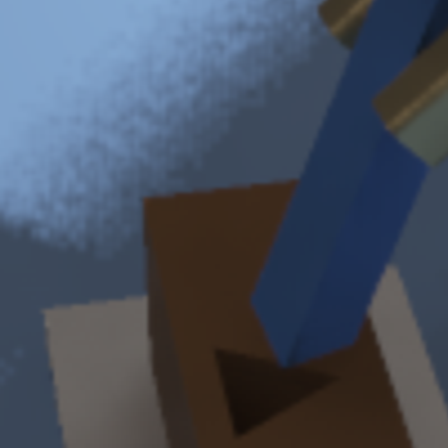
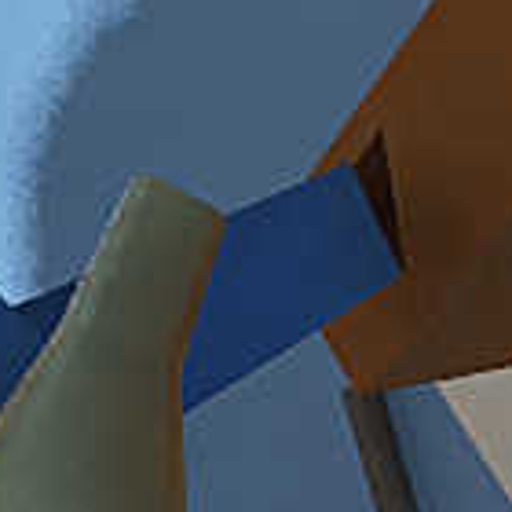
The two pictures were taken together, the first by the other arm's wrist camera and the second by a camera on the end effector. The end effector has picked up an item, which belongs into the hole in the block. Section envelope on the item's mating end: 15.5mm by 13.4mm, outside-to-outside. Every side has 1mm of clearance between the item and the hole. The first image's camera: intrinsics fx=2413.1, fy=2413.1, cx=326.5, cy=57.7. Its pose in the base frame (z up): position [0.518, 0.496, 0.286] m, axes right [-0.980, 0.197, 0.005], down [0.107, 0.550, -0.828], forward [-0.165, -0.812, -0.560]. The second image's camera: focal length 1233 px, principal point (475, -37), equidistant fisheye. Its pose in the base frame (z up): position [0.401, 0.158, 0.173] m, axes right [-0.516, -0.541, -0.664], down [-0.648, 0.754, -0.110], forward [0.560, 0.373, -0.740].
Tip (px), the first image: (295, 337)
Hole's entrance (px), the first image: (263, 387)
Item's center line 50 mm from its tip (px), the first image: (425, 26)
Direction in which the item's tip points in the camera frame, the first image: [-0.34, 0.85, 0.41]
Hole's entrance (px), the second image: (365, 207)
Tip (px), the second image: (347, 230)
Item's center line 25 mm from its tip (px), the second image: (234, 290)
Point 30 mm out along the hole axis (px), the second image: (175, 212)
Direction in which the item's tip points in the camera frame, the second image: [0.40, -0.08, 0.91]
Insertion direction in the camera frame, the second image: [0.66, 0.11, 0.74]
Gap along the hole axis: 0.0070 m
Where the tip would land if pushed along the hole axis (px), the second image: (388, 227)
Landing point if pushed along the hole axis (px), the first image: (295, 376)

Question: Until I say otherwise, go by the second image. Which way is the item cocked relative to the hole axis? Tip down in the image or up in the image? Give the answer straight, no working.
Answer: Up

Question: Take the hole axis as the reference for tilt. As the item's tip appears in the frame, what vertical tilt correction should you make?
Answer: Tip tilted down

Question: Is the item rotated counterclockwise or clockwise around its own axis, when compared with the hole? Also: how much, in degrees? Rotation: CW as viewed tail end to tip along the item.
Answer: Counterclockwise, 6°

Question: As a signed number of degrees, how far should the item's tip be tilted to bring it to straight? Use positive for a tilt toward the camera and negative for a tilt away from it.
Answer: +16°

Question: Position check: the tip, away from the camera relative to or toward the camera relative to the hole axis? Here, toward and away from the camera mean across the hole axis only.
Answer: Toward
